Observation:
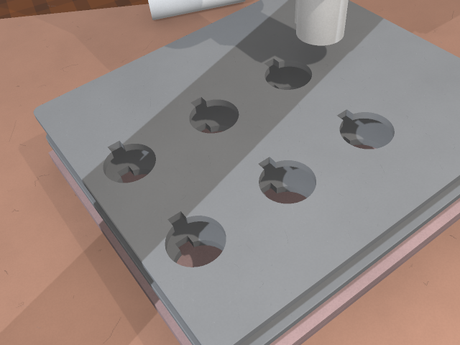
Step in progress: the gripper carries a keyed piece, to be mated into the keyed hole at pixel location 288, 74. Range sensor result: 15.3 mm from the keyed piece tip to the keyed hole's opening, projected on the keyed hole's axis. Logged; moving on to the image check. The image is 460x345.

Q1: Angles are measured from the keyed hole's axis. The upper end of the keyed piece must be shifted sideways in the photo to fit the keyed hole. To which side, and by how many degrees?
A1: Left, 2°
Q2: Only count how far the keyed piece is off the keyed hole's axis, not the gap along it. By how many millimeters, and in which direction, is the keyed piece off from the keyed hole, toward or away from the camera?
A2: 15 mm away from the camera
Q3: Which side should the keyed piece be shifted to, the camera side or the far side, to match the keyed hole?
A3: The camera side, 15 mm.
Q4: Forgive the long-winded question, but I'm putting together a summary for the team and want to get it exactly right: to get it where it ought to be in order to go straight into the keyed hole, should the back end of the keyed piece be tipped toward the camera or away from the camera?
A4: Toward
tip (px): (319, 32)
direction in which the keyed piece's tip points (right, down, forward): [0.04, 0.70, 0.71]
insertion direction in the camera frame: [0.09, 0.66, 0.74]
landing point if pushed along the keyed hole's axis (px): (318, 57)
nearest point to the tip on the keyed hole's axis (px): (288, 50)
